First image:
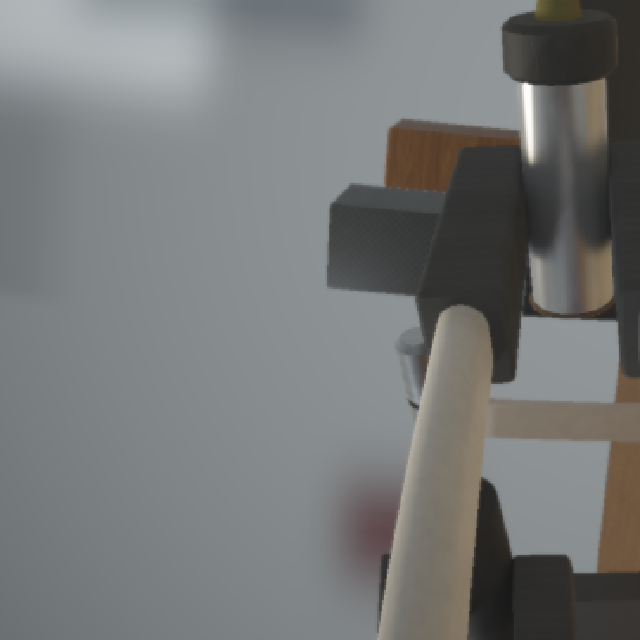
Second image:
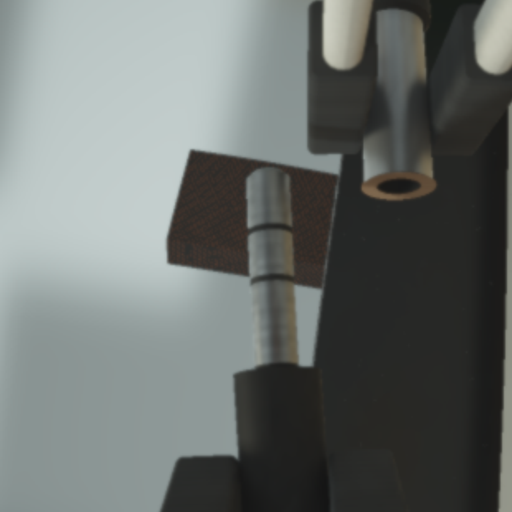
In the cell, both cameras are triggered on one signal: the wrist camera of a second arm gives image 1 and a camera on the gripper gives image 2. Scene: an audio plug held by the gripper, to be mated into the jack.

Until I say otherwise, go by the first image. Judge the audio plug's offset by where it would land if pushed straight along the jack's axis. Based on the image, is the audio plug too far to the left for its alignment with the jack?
Yes
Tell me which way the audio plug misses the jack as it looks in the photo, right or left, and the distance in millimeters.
Left, 21.4 millimeters
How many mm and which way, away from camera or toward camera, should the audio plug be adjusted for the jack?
4.7 mm away from the camera.
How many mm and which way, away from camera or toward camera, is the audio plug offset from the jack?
4.7 mm toward the camera.
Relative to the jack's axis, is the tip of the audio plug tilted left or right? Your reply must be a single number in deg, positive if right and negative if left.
-2
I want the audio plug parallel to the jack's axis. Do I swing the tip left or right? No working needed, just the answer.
right
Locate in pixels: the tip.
(417, 335)
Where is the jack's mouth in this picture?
(573, 295)
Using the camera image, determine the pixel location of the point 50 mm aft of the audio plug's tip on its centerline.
(481, 584)
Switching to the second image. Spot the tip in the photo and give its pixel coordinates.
(268, 173)
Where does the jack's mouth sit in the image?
(398, 186)
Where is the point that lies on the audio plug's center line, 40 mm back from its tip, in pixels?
(281, 443)
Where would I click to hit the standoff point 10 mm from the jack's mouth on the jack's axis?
(401, 245)
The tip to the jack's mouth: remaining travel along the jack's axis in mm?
0.7 mm
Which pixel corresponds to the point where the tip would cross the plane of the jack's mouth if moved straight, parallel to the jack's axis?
(268, 169)
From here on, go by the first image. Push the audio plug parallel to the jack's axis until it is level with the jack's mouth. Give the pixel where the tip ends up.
(416, 331)
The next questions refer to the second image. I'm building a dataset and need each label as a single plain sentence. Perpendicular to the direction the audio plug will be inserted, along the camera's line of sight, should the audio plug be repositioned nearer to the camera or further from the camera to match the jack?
It should be repositioned further from the camera.
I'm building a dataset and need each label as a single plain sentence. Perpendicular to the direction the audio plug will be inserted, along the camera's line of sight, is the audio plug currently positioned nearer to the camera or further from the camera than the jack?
It is positioned nearer to the camera.
